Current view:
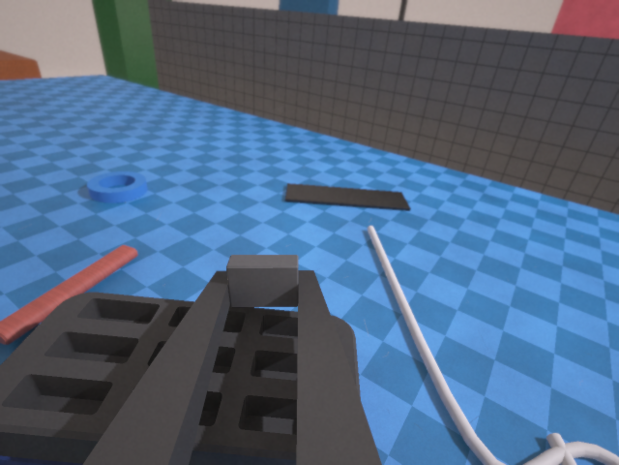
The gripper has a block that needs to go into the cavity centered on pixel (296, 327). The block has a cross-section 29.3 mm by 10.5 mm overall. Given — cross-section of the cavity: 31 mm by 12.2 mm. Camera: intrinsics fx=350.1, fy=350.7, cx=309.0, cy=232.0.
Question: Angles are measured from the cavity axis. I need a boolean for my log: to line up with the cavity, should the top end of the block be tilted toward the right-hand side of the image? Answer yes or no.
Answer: yes
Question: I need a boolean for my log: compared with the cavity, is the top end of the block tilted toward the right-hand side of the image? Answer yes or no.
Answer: no
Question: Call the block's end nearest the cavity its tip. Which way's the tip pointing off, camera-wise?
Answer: Toward the camera.
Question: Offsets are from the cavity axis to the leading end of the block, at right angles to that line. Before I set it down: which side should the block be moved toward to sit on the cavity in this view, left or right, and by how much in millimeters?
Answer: Right, 14.3 millimeters
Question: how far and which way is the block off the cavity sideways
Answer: 14.3 mm left
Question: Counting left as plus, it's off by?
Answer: 14.3 mm
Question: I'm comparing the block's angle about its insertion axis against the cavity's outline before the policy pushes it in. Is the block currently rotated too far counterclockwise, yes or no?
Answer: Yes.
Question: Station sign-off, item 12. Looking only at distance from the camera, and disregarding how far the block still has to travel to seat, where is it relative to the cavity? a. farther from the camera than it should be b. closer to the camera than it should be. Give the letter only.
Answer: a
